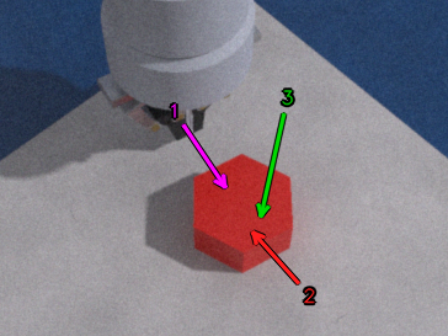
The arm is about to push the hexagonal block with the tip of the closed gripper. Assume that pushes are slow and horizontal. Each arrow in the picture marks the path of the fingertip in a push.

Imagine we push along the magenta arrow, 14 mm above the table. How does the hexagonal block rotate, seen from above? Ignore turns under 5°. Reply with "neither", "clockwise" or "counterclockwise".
neither
